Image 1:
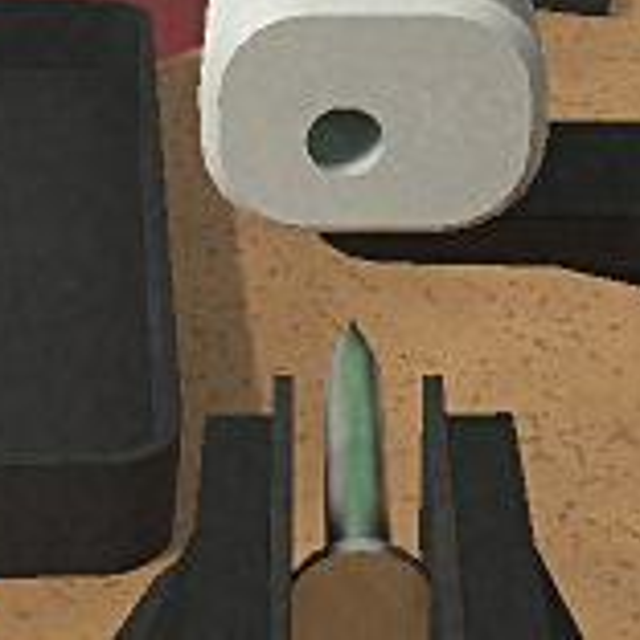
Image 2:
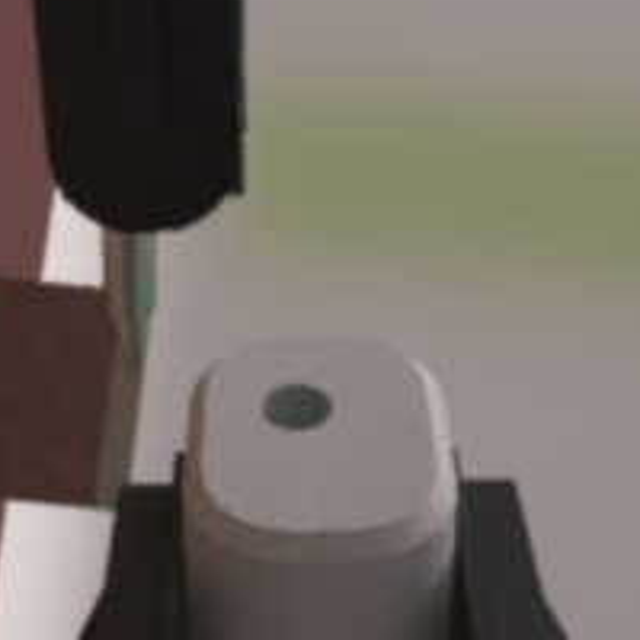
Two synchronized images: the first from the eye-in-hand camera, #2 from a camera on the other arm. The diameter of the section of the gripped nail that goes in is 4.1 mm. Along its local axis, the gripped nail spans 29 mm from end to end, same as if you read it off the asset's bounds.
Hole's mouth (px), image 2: [296, 406]
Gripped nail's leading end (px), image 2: [133, 367]
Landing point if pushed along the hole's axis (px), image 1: [350, 289]
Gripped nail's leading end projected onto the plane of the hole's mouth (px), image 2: [135, 412]
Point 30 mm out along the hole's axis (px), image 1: [353, 404]
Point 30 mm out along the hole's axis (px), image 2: [296, 57]
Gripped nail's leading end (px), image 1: [351, 322]
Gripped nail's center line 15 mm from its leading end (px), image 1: [355, 459]
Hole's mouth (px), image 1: [345, 141]
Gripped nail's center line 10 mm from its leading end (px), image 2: [129, 254]
